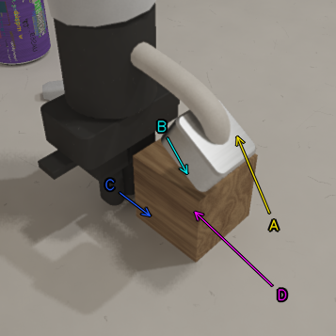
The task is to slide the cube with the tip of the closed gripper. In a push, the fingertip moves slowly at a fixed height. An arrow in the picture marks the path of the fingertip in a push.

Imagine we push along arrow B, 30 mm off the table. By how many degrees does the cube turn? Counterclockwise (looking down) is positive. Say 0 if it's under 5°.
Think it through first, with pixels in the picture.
The push goes from [167, 138] to [186, 173].
In the picture, it goes mostly down.
The center of mass is at [193, 187].
The push's line passes through the center of mass.
Pushing down, through the center of mass, slides it with almost no turn.
Answer: 0
